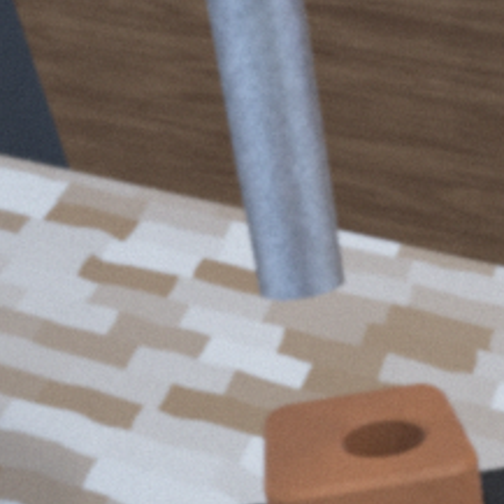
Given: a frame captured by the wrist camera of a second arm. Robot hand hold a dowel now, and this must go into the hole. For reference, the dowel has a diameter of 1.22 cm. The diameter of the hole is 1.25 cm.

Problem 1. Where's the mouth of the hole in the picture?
(382, 435)
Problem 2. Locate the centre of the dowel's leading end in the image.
(302, 286)
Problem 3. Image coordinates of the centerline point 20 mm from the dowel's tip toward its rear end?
(279, 144)
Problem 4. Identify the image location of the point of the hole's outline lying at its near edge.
(387, 454)
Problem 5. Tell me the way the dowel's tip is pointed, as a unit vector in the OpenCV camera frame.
[0.15, 0.94, 0.30]
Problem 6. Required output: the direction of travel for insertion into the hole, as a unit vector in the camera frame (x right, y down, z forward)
[0.15, 0.94, 0.30]
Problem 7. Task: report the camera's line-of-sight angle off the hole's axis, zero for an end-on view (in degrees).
63.4
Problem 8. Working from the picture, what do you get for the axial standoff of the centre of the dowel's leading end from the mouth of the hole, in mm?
24.7
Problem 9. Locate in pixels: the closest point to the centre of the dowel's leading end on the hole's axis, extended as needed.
(360, 277)
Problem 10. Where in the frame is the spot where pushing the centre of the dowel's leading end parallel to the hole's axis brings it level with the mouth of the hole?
(327, 442)
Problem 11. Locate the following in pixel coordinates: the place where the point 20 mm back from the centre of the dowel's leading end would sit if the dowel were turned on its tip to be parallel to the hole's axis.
(279, 144)
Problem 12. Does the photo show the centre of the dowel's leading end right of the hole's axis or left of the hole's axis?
left
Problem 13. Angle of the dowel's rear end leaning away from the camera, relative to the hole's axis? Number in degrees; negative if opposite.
0.3
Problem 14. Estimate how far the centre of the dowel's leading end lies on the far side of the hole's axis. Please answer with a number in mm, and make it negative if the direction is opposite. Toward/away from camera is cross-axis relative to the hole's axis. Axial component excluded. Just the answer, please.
0.2
